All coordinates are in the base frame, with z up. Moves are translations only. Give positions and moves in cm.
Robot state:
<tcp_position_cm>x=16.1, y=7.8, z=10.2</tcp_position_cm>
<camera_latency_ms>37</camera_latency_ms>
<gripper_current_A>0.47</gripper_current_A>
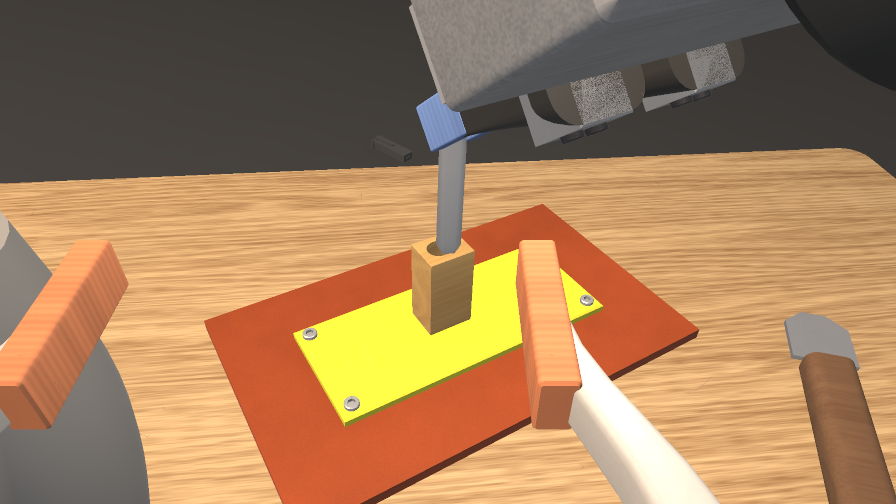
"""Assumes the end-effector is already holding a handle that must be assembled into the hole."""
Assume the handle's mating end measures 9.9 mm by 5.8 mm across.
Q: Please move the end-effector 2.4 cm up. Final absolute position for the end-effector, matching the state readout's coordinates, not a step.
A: x=16.1, y=7.8, z=12.6
